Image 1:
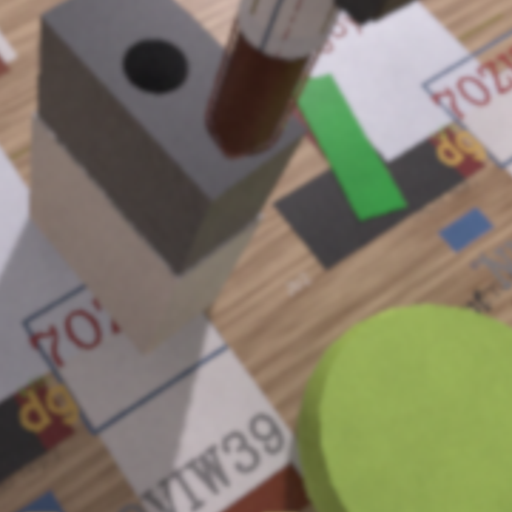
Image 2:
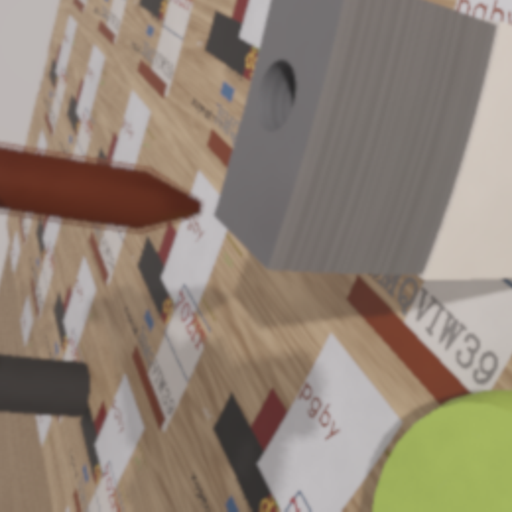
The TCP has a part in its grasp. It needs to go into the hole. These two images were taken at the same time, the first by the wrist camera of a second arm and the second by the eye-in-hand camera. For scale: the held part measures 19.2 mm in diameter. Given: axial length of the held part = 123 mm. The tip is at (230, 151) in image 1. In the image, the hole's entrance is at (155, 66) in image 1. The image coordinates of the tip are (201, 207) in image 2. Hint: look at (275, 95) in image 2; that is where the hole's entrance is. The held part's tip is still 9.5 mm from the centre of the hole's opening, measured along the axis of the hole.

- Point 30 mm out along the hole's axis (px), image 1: (171, 1)
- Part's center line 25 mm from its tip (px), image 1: (249, 105)
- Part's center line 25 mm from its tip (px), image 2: (117, 196)
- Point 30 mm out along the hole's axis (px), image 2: (176, 75)
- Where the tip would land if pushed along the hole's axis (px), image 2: (230, 211)
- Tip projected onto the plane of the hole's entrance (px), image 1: (223, 168)
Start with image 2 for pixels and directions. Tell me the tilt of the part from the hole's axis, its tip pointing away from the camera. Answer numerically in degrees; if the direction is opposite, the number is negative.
-3.1
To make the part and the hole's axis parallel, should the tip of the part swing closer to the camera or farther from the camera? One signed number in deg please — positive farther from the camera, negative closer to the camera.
3.1
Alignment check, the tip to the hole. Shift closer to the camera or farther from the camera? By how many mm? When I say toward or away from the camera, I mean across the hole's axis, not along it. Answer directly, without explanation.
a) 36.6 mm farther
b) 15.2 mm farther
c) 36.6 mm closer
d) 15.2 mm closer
d
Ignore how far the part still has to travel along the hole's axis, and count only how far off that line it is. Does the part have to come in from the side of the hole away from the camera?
Yes
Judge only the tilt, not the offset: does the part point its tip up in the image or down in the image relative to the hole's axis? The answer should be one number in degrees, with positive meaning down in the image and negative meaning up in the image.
0.1
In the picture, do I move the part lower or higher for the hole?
Move it higher in the picture.
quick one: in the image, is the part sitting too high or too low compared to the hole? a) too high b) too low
b
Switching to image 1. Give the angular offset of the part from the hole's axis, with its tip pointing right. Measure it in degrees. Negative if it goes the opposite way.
1.1
